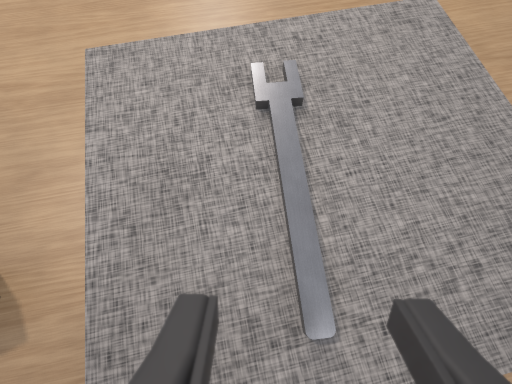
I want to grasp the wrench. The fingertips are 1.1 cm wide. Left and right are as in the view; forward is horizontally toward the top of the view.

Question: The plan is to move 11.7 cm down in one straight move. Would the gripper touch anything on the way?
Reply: Yes.
